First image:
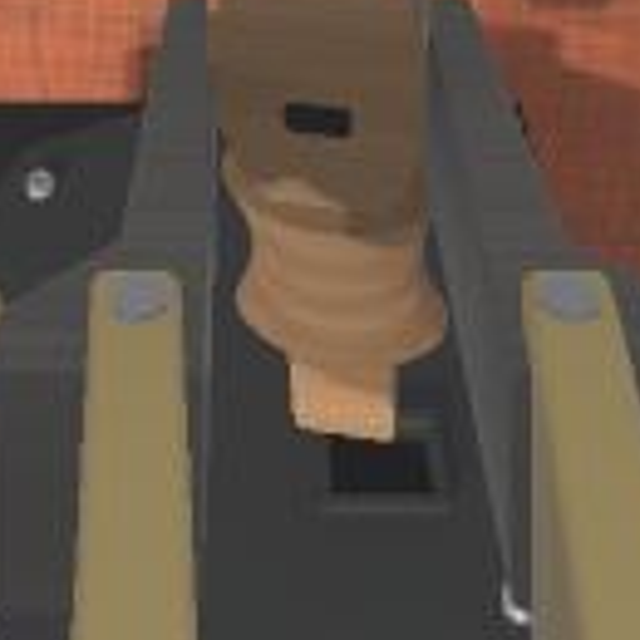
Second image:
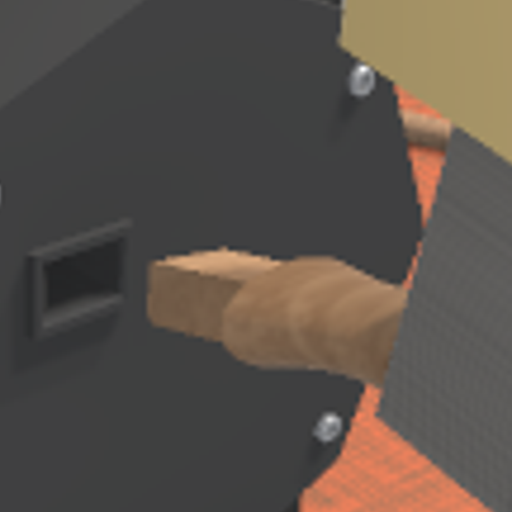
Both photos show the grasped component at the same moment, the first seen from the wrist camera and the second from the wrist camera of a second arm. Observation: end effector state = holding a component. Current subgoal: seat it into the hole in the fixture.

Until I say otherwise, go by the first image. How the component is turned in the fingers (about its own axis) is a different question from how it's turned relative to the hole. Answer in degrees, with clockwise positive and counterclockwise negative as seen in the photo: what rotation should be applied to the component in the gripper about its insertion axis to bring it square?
-9.6°
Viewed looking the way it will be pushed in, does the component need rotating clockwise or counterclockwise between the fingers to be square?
counterclockwise
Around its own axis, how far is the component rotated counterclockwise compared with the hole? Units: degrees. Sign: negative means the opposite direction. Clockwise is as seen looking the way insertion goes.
-10.0
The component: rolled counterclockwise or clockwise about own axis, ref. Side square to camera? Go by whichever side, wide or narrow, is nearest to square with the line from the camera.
Clockwise
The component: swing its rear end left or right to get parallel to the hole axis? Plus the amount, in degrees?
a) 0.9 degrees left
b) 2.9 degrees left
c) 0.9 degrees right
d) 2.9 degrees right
d
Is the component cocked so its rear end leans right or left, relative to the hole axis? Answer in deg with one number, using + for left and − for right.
+2.9
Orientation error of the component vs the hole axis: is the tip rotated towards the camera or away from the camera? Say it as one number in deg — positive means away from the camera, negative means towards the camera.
+11.6
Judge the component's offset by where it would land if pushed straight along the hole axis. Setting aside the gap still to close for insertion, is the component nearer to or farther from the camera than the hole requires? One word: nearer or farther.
nearer
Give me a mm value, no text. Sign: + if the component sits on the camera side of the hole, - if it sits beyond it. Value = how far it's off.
3.8
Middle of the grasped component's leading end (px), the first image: (348, 404)
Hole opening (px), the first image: (380, 455)
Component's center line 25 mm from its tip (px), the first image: (338, 274)
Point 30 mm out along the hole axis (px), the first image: (385, 256)
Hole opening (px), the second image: (85, 281)
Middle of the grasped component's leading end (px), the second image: (177, 283)
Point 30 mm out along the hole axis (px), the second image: (250, 378)
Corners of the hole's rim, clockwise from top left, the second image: (47, 266), (123, 240), (122, 296), (46, 323)
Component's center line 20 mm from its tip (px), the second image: (301, 313)
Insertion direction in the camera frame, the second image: [-0.67, -0.39, 0.63]
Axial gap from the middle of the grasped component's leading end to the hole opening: 12.0 mm
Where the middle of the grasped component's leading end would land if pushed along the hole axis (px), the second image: (114, 248)
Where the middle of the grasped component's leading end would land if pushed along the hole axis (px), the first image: (346, 483)
